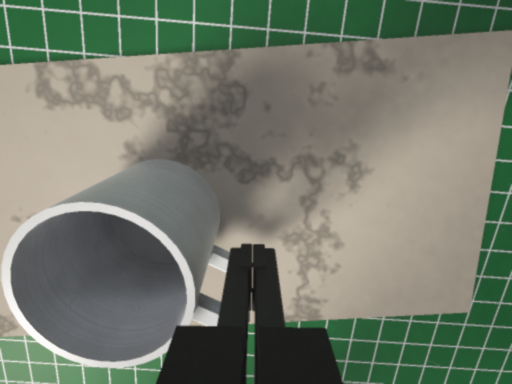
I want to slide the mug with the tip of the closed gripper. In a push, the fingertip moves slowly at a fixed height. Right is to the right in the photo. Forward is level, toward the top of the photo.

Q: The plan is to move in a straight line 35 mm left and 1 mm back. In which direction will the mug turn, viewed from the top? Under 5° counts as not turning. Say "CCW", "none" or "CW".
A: none

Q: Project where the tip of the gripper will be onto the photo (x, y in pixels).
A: (182, 267)

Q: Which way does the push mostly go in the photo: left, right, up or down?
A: left

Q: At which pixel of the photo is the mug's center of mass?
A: (154, 242)

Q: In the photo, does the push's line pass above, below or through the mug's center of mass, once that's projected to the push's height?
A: Through it
